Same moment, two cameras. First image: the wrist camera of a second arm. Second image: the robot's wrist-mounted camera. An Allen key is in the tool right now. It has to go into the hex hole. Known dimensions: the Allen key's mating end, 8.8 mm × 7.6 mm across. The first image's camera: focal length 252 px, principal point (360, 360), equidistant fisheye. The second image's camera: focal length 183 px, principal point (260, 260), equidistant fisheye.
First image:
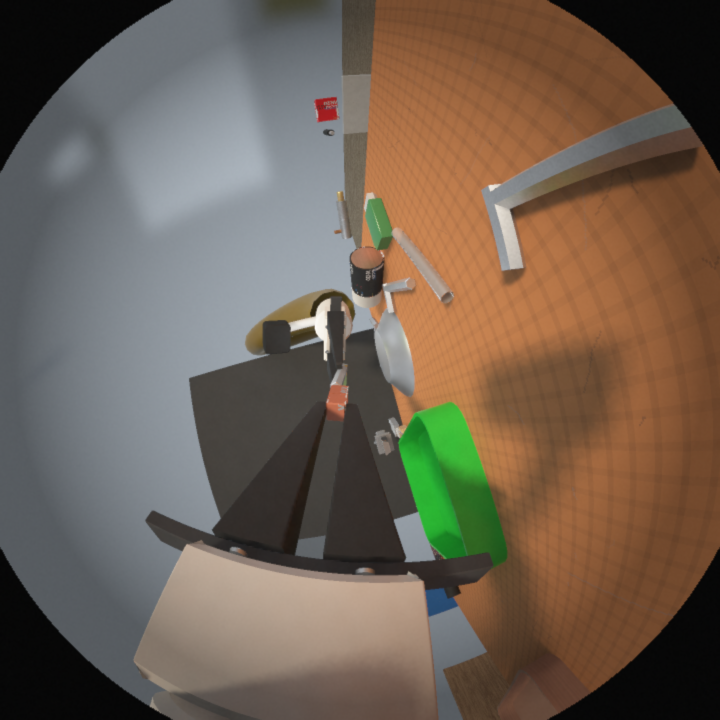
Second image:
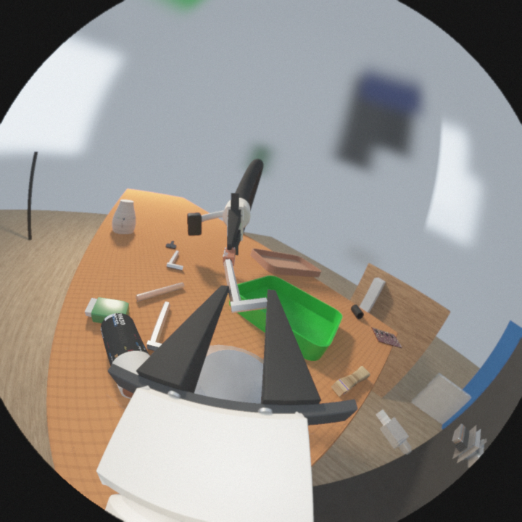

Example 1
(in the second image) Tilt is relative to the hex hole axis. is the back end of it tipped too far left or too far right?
right
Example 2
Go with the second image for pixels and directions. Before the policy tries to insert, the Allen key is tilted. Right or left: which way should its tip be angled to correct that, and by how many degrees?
Right, 10 degrees
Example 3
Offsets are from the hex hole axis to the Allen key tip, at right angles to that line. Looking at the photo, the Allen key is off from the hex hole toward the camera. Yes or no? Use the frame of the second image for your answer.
Yes
